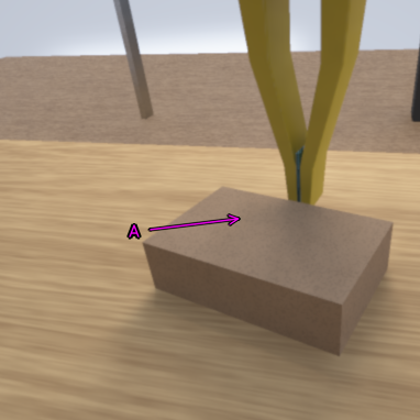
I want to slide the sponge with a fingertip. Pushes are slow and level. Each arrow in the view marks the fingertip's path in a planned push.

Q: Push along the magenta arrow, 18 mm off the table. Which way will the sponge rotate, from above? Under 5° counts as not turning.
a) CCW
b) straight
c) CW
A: c
